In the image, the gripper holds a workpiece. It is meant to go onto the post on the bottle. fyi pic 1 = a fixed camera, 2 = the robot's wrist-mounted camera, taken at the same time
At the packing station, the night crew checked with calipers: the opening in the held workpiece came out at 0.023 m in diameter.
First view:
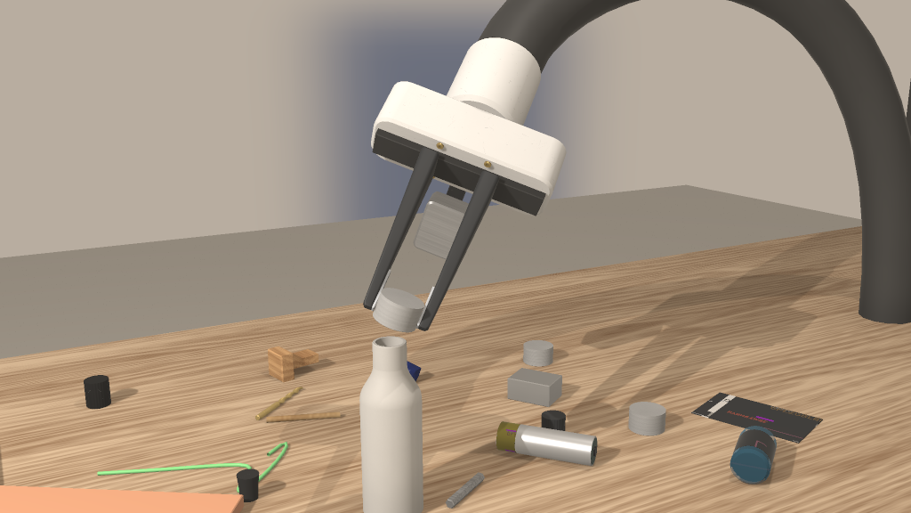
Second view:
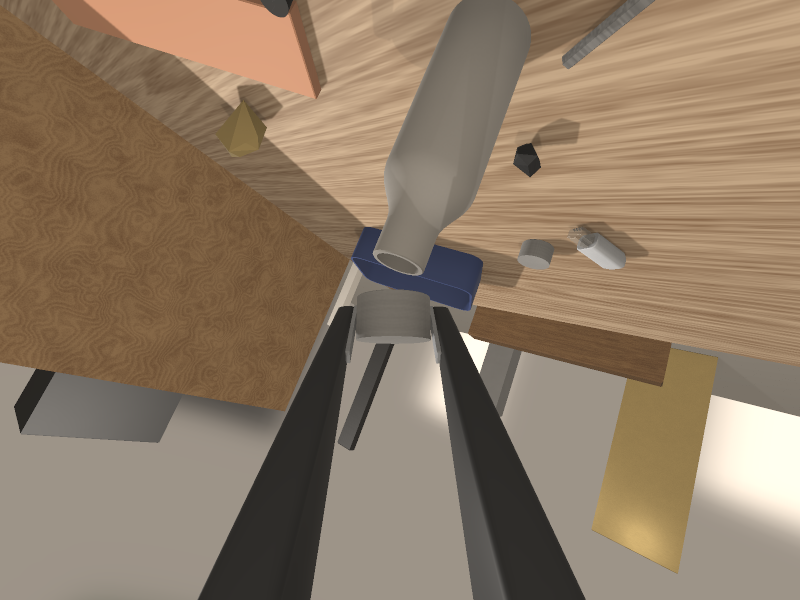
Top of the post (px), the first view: (389, 341)
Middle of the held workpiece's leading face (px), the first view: (394, 321)
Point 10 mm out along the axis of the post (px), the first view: (389, 326)
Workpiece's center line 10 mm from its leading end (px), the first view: (399, 307)
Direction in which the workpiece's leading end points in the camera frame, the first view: [-0.35, 0.90, 0.26]
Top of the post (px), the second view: (397, 263)
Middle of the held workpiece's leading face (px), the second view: (393, 298)
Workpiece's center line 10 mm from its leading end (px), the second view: (393, 324)
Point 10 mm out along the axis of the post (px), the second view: (388, 287)
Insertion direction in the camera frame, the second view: [0.36, -0.91, 0.19]
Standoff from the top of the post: 1.31 cm
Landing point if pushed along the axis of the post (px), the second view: (405, 267)
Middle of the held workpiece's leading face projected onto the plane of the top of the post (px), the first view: (394, 342)
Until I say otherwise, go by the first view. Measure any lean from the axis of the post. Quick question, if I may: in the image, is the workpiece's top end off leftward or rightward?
It is off 20° rightward.
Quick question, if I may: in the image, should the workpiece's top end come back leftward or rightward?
It should come back 20° leftward.
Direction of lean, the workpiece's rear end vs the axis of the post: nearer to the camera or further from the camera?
Nearer
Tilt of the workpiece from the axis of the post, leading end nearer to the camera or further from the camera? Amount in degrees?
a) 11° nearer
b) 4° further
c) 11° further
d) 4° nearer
b
